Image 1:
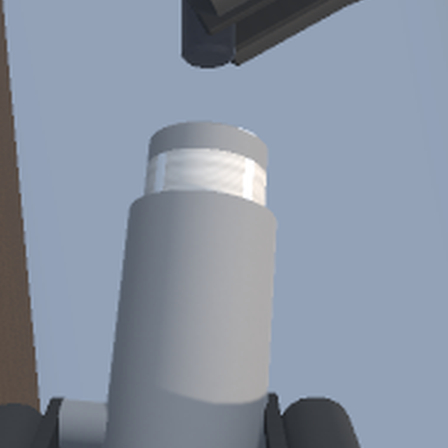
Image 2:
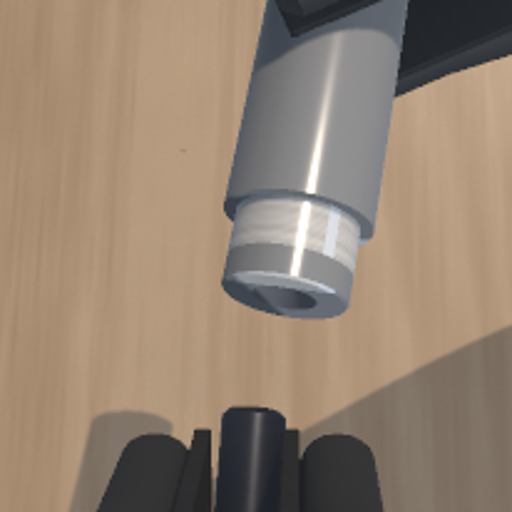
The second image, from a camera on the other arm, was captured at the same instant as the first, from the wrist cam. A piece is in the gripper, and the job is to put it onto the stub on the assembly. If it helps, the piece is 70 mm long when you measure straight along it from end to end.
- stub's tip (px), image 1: (208, 59)
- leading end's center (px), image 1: (208, 146)
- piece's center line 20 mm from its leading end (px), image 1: (194, 312)
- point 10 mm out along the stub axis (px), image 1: (208, 136)
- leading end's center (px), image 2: (284, 298)
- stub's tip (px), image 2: (254, 410)
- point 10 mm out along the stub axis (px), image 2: (261, 315)
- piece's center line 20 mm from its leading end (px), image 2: (313, 132)
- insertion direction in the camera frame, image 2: [-0.08, 0.91, -0.40]
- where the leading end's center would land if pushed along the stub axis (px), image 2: (276, 411)
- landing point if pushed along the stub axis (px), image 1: (208, 52)
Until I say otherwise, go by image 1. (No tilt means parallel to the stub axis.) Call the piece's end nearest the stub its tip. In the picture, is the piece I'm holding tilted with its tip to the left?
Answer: No
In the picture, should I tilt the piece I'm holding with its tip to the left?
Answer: Yes
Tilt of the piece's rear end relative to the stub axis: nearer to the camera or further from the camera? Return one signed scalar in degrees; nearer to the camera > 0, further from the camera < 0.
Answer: 5
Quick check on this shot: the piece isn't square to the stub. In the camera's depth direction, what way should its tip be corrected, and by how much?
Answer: Toward the camera, 5°
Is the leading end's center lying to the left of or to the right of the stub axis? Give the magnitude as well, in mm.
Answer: 0.0 mm
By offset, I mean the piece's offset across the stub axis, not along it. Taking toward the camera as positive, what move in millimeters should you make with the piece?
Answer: -2.3 mm
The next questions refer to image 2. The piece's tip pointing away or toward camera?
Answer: toward
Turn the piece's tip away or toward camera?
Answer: away
